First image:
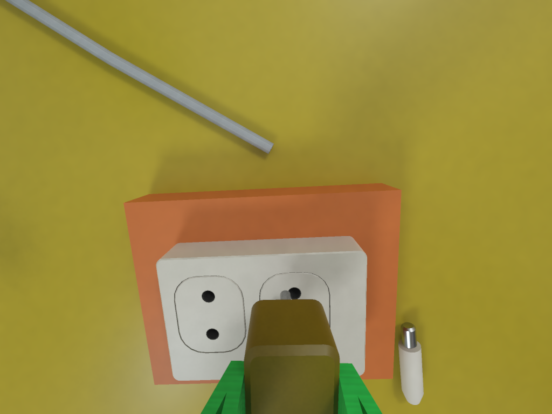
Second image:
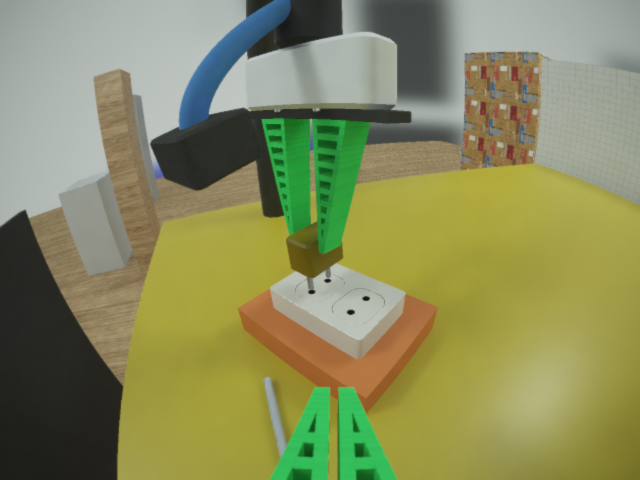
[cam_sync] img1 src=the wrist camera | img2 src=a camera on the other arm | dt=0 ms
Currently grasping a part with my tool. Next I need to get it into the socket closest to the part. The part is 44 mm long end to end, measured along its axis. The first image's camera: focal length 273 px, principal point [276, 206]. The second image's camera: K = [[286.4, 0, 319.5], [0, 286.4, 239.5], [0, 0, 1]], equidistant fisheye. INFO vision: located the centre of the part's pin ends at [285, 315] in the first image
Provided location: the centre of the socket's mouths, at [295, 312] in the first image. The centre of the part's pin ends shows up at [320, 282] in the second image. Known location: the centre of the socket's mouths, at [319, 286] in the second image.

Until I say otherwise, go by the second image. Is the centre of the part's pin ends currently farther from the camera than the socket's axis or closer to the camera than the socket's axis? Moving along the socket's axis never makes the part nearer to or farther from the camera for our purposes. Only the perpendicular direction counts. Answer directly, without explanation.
closer
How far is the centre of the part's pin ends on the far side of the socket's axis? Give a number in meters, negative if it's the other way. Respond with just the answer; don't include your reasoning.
-0.0059
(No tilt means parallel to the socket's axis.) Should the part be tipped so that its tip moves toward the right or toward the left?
Its tip should move toward the left.
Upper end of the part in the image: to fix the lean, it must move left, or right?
right
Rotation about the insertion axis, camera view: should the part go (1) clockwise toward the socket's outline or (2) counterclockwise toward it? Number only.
2
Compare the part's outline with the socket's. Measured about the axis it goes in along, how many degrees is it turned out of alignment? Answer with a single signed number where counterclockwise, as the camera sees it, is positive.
-2 degrees
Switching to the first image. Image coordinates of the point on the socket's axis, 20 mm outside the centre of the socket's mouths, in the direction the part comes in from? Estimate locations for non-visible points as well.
[297, 344]
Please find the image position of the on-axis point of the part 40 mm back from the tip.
[291, 398]
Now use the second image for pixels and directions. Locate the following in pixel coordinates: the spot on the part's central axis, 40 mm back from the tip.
[314, 236]
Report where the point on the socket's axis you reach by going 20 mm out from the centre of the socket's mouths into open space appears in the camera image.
[318, 265]
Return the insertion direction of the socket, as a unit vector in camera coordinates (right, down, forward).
[0.06, 0.88, 0.47]
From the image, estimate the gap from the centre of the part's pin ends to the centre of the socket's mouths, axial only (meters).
0.0080 m
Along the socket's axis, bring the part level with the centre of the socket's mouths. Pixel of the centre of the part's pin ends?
[320, 290]
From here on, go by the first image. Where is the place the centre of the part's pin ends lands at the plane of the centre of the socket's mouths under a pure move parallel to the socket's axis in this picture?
[285, 305]
